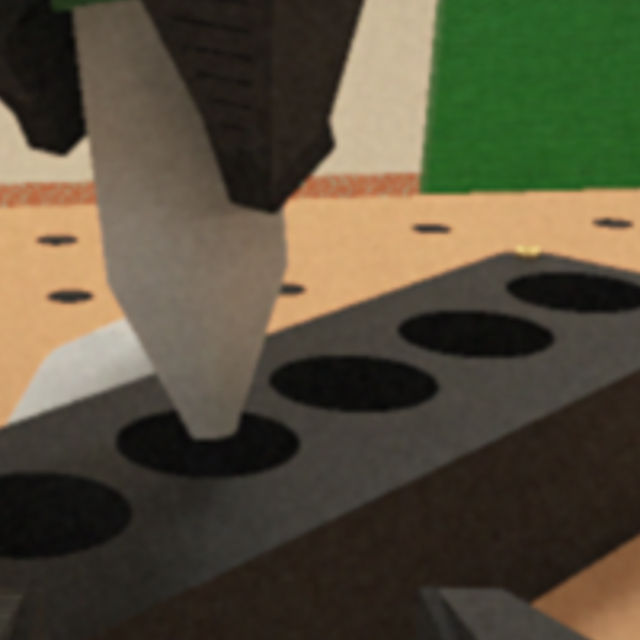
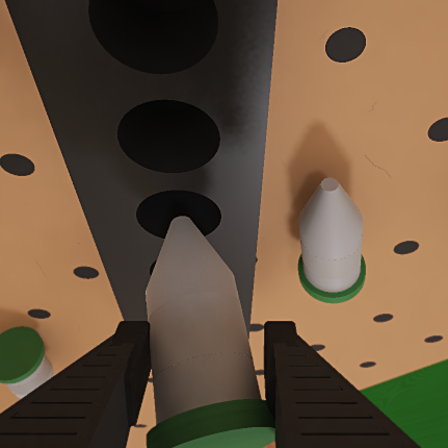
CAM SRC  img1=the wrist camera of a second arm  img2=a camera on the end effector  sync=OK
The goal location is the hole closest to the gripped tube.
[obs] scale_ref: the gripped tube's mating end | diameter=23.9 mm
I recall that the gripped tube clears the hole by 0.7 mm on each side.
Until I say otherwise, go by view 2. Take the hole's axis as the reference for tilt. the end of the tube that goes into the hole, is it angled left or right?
left

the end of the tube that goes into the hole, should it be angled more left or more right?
right

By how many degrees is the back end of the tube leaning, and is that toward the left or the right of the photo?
10°, toward the right.

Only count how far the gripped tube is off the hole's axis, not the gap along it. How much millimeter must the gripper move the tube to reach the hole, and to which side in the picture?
0.6 mm to the left

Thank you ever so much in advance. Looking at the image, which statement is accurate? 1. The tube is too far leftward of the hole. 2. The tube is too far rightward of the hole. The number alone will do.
2

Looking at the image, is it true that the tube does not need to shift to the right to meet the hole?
Yes

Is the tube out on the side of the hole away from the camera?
Yes

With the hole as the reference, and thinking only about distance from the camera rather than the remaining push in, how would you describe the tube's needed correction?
Closer to the camera
